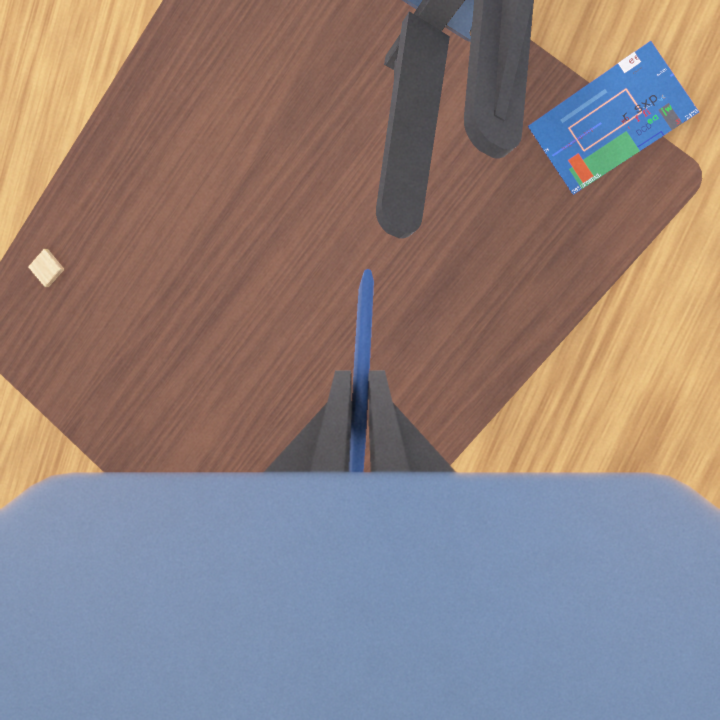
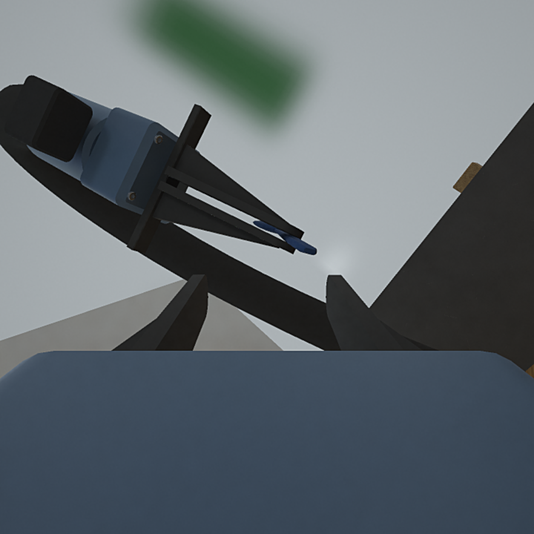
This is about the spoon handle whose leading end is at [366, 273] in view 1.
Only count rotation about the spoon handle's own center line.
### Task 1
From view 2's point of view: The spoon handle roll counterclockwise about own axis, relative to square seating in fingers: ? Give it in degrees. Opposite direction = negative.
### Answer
+12

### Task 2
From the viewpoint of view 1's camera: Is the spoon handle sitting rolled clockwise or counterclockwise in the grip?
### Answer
Clockwise

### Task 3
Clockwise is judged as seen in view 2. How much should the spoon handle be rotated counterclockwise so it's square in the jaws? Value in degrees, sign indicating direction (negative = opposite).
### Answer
-12

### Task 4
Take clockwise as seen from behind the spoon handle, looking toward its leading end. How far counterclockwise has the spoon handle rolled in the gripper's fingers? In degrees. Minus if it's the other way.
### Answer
-12
